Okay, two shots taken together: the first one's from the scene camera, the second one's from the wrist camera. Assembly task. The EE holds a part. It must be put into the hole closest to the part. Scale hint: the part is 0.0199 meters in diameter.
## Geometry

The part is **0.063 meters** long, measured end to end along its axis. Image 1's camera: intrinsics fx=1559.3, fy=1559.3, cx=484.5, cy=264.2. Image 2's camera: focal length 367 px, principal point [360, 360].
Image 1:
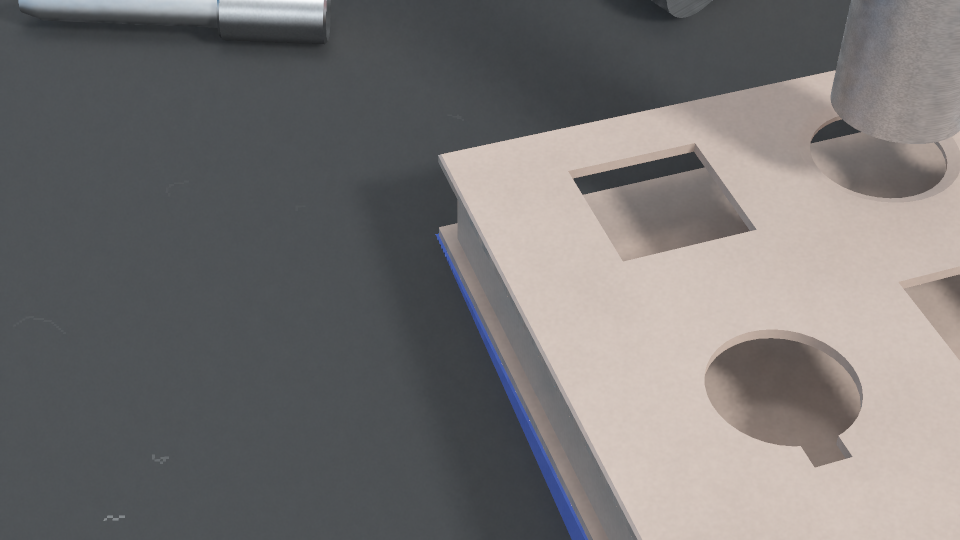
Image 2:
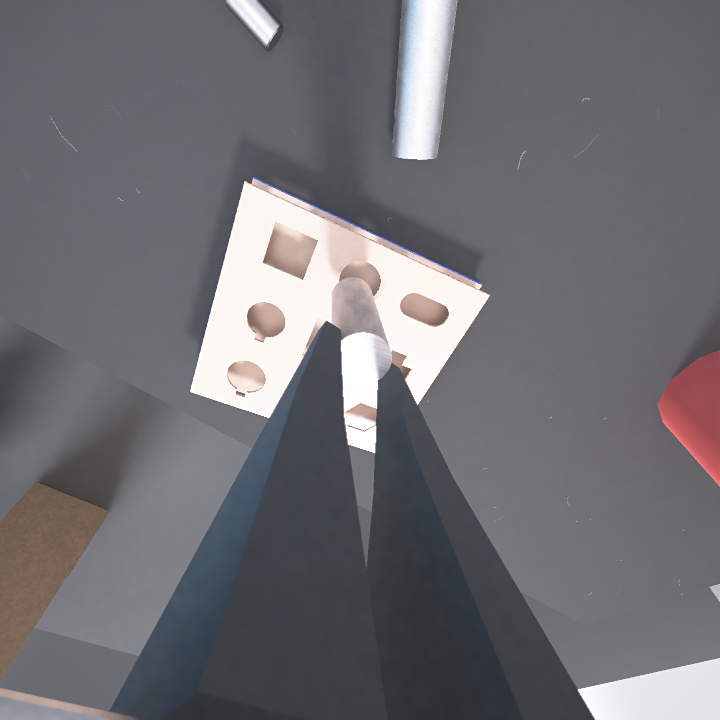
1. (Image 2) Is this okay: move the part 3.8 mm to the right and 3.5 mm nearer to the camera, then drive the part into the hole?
Not yet. Tilt the part's back end 4° to the left and 2° further from the camera, pivoting on its leading end. Then make that move, and guide it straight in.
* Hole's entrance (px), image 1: [879, 149]
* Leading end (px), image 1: [897, 106]
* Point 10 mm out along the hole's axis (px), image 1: [891, 98]
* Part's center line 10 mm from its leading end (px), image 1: [912, 47]
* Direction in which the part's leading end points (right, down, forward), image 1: [-0.04, 0.78, 0.63]
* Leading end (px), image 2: [351, 297]
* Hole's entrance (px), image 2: [360, 282]
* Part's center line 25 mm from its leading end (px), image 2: [355, 316]
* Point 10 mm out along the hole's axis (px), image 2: [360, 289]
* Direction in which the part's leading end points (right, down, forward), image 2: [-0.07, -0.48, 0.87]
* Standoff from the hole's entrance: 12.5 mm
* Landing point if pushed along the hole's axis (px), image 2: [352, 288]
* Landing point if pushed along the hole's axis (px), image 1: [882, 170]
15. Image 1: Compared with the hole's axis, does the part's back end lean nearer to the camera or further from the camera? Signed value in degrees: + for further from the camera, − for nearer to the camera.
+5
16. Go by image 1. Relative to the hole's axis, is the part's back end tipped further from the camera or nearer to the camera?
Further
